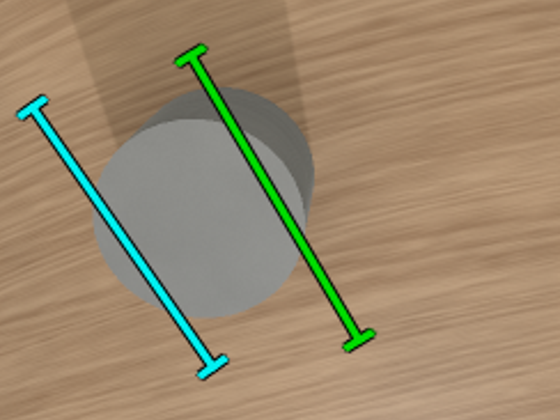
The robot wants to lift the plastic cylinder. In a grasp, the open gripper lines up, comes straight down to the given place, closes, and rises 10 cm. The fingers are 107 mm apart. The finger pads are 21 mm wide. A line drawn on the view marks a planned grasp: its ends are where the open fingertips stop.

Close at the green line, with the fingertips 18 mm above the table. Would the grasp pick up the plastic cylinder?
Yes
